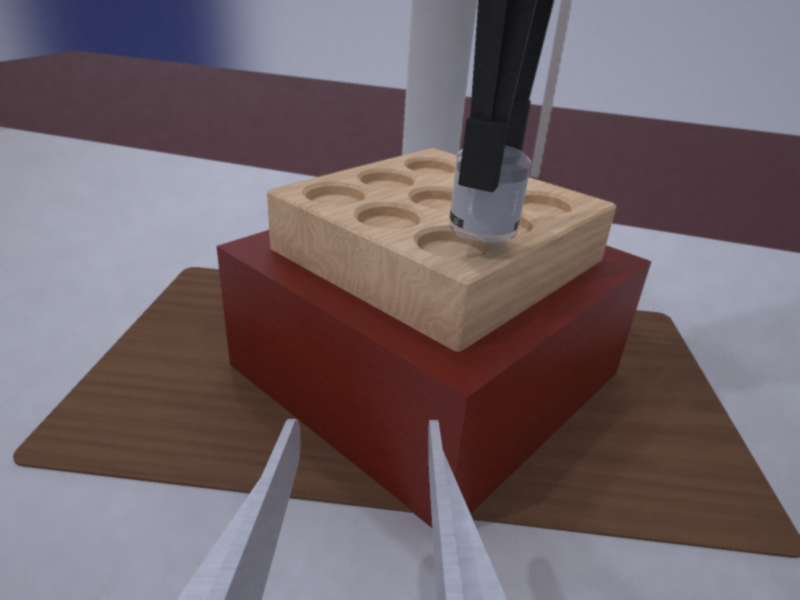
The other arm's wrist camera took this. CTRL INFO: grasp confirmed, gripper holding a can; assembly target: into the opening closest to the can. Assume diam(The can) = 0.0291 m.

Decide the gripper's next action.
Tilt the can's top 2° away from the camera, pivoting on its leading end. Move the can 12.3 mm left and 2.1 mm away from the camera. Then slide it straight in.
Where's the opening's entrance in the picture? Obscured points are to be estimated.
(452, 241)
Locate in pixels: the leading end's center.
(482, 230)
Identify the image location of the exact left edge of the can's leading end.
(453, 226)
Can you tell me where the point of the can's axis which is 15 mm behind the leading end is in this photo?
(487, 197)
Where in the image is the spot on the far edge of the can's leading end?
(483, 218)
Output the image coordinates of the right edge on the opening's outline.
(486, 245)
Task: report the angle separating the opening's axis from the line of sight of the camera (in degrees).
66°
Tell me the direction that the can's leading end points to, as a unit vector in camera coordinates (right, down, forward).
[-0.07, 0.84, 0.54]
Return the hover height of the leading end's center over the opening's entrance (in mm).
7.3 mm
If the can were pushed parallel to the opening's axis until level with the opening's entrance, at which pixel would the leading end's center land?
(480, 246)
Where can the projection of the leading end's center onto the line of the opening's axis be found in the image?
(453, 225)
